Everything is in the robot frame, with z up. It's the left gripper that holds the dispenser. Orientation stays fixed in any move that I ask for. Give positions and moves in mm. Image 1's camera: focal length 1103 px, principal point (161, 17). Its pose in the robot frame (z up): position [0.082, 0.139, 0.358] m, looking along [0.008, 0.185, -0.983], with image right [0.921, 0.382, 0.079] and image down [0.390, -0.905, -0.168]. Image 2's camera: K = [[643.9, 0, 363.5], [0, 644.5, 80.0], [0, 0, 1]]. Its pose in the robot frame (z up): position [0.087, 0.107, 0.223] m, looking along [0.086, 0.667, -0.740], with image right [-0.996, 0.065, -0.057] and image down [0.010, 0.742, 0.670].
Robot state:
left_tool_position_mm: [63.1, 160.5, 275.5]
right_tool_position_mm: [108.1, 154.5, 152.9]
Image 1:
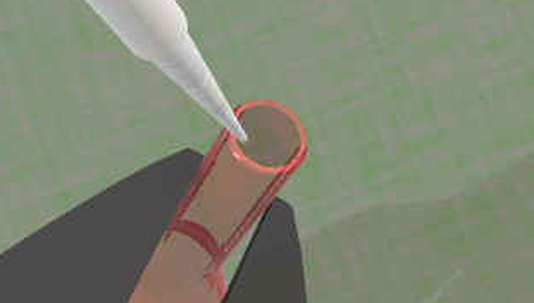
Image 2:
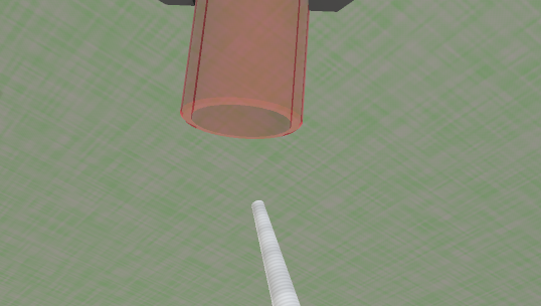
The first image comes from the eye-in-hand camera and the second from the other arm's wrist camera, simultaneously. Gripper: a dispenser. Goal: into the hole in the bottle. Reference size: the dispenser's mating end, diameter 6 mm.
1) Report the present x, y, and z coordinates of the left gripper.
[63.1, 160.5, 275.5]
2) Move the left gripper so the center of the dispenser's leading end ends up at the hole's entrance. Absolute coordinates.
[68.5, 164.4, 260.3]
